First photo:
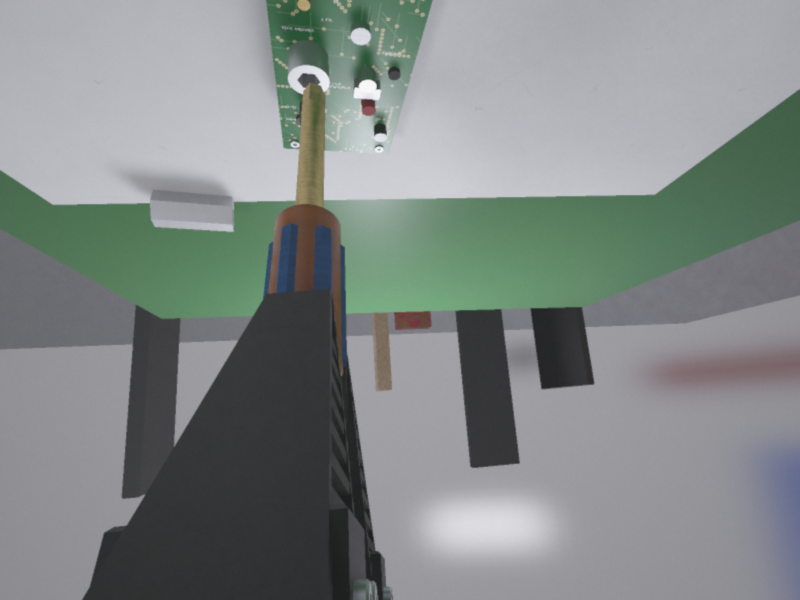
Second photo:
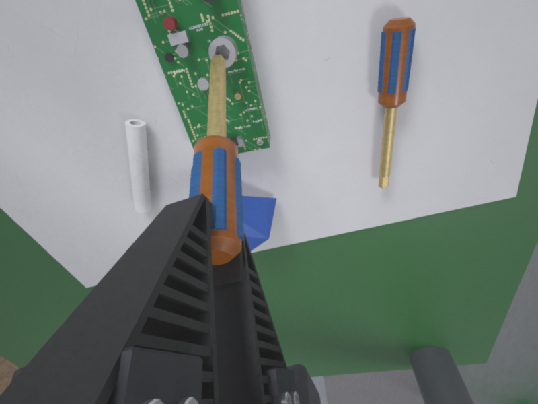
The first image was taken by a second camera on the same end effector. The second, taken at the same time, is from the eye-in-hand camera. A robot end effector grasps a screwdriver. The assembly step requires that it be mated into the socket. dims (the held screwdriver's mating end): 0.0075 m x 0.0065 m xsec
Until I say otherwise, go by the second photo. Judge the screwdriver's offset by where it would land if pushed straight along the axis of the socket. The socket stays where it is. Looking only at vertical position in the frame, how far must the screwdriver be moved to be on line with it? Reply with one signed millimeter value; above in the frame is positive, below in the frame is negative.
+2.4 mm

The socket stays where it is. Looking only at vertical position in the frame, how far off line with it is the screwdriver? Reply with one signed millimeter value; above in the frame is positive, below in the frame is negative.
-2.4 mm

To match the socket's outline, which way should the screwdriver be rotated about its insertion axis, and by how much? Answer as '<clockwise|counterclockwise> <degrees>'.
counterclockwise 7

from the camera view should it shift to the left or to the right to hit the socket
to the right

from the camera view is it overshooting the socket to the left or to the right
to the left

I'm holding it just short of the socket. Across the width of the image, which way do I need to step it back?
To the right.

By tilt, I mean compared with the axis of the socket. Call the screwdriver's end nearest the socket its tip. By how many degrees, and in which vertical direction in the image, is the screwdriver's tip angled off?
20° up

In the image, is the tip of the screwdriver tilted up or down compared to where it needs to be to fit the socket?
up

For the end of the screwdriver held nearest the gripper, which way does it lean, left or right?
right

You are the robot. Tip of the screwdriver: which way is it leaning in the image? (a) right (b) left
b
